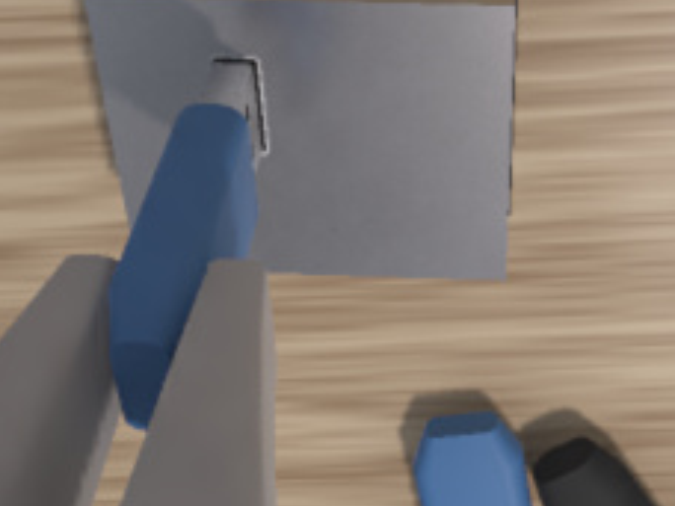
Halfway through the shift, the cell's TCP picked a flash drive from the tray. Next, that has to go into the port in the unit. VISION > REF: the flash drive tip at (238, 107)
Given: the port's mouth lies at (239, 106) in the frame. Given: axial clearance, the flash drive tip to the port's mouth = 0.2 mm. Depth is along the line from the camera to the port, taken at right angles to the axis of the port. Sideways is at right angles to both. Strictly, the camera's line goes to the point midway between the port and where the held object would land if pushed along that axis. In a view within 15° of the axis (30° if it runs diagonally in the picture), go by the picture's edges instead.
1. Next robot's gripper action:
It's lined up and straight, so push it straight in.
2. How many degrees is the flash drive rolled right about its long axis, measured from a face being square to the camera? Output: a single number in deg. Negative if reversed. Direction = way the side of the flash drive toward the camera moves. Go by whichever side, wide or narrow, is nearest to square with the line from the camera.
-21
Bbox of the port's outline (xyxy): [210, 57, 266, 152]
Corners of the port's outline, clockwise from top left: (210, 57), (256, 58), (266, 152), (223, 151)
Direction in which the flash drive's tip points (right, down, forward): [0.02, -0.60, 0.80]
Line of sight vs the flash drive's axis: 34 degrees
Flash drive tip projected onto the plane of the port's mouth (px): (238, 106)
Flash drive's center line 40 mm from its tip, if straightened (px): (157, 341)
